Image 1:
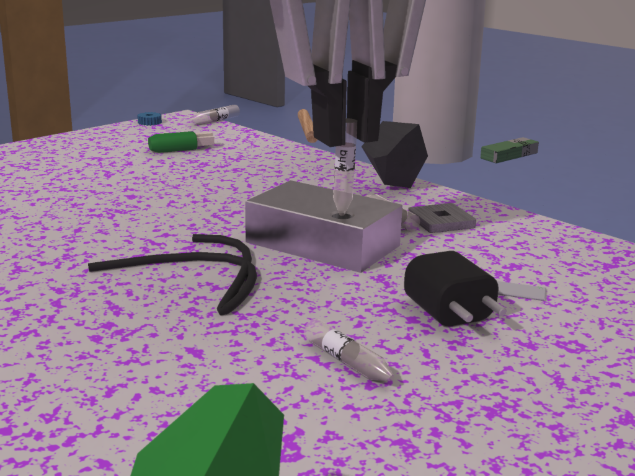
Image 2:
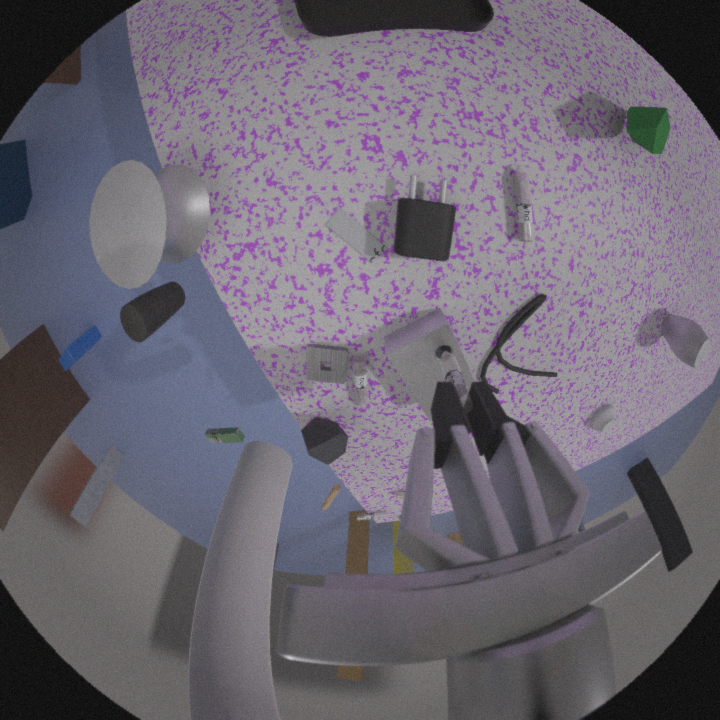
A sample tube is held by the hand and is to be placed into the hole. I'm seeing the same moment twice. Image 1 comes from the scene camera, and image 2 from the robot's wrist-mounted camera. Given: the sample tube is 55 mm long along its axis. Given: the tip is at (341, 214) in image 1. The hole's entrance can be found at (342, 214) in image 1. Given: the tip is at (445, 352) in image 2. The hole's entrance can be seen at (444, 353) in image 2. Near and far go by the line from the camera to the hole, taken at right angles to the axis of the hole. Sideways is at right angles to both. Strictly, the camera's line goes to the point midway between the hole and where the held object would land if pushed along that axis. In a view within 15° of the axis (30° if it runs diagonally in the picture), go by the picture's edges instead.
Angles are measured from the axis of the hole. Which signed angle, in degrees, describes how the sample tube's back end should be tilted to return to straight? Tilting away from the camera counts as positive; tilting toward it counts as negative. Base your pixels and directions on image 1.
-2°

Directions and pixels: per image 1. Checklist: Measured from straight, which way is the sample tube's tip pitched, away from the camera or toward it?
The tip is pitched 2° toward the camera.
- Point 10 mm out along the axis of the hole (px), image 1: (342, 198)
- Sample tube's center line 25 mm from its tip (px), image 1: (344, 173)
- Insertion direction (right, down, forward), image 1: [-0.03, 0.93, 0.37]
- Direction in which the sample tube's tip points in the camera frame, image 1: [-0.05, 0.94, 0.35]
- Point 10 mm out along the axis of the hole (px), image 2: (447, 361)
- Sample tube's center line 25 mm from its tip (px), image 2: (452, 374)
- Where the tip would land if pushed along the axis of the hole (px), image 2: (445, 352)
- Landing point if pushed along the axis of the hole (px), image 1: (341, 215)

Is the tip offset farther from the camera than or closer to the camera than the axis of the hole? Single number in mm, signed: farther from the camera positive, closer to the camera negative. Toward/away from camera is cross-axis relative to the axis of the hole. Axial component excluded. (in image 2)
0
